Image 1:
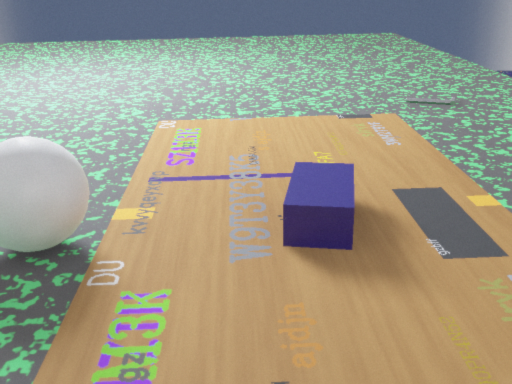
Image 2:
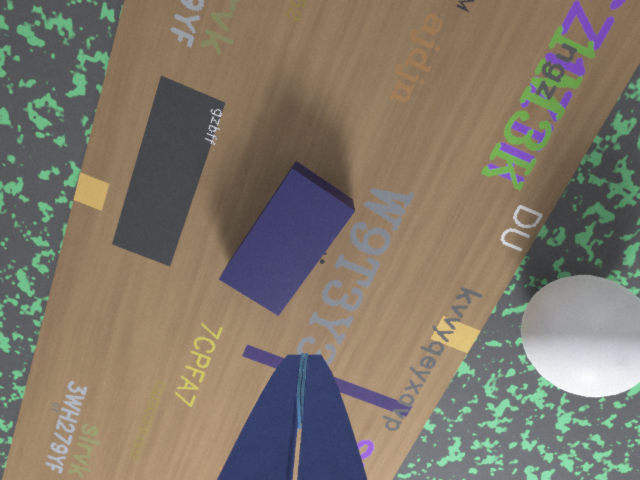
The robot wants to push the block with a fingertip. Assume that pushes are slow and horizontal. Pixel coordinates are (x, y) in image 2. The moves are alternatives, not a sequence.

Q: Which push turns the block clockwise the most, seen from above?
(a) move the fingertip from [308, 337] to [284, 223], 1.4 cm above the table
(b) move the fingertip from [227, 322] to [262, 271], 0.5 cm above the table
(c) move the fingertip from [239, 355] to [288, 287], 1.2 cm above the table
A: (a)
